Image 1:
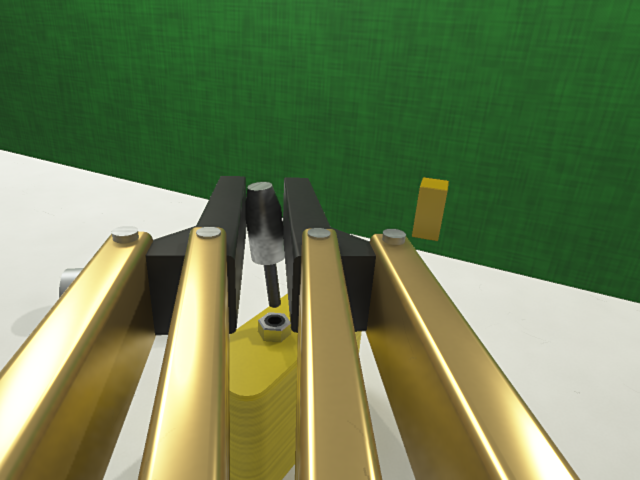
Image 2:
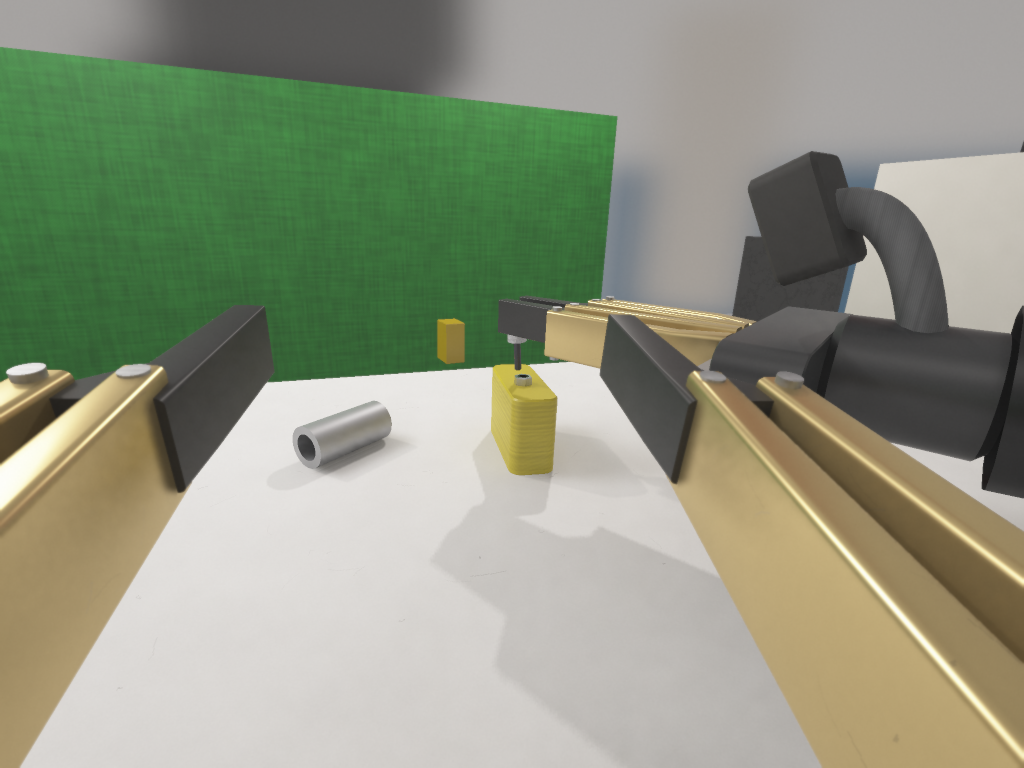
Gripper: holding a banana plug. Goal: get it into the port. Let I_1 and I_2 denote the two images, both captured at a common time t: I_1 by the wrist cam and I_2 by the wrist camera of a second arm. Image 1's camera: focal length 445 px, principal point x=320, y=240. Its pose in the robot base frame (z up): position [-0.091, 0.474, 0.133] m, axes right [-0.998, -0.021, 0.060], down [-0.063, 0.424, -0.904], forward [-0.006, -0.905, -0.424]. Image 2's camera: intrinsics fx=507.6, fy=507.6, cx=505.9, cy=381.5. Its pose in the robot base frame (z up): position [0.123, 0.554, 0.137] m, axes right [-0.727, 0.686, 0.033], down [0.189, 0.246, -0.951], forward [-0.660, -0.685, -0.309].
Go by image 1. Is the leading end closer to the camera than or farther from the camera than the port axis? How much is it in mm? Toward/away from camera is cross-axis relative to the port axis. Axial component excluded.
4.1 mm farther

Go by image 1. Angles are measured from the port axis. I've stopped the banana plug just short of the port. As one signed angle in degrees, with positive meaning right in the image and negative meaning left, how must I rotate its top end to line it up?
7°

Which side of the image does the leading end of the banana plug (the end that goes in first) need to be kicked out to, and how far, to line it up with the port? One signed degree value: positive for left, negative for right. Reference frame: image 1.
7°

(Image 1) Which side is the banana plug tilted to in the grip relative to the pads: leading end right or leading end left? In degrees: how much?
7 deg right
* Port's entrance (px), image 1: x=274, y=320
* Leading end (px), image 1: x=275, y=305
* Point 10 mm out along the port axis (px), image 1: x=275, y=293
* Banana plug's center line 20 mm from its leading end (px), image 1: x=268, y=250
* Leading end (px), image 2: x=518, y=369
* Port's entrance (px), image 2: x=523, y=376
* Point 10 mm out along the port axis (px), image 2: x=524, y=359
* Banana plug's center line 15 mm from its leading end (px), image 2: x=517, y=345
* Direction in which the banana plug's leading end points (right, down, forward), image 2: [0.04, 0.92, 0.40]
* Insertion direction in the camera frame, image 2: [-0.03, 0.95, 0.31]
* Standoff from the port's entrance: 2.9 mm
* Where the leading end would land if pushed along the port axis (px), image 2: x=517, y=374
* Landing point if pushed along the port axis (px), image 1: x=275, y=313
